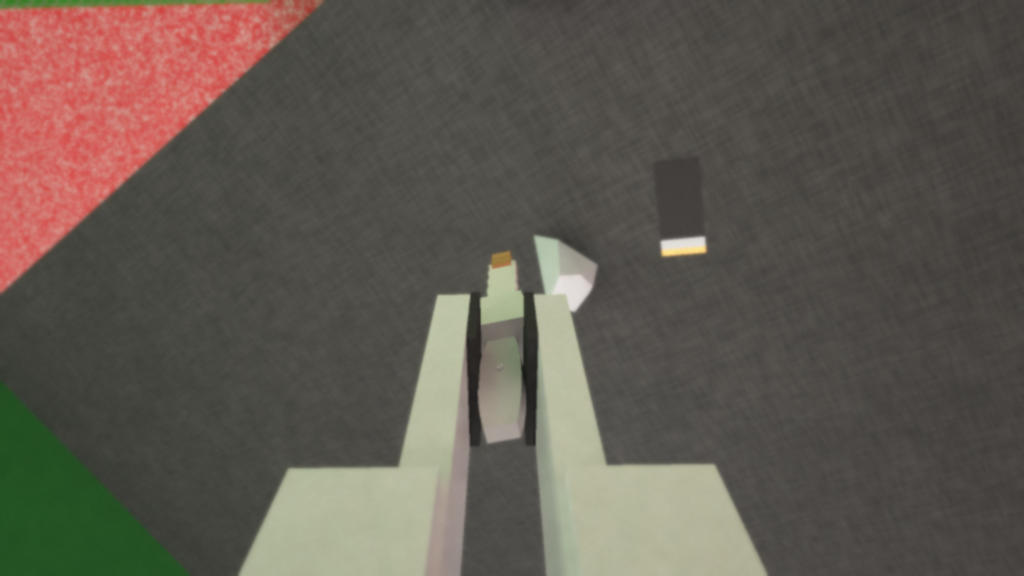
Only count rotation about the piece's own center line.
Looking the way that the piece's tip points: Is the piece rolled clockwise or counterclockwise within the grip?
counterclockwise
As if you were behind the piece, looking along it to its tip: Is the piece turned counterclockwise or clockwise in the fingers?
counterclockwise
